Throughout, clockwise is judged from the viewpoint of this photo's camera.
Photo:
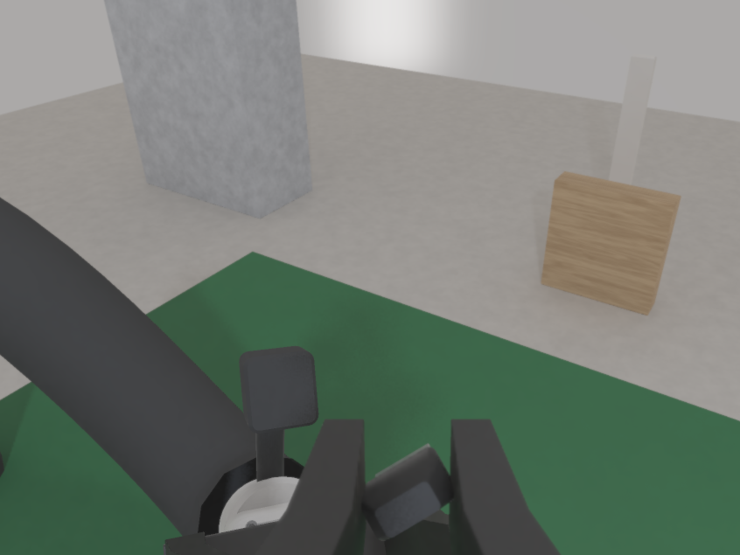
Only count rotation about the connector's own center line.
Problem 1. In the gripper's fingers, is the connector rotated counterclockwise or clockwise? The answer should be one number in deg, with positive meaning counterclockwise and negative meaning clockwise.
30
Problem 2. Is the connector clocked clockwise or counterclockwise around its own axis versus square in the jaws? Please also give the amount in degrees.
30° counterclockwise
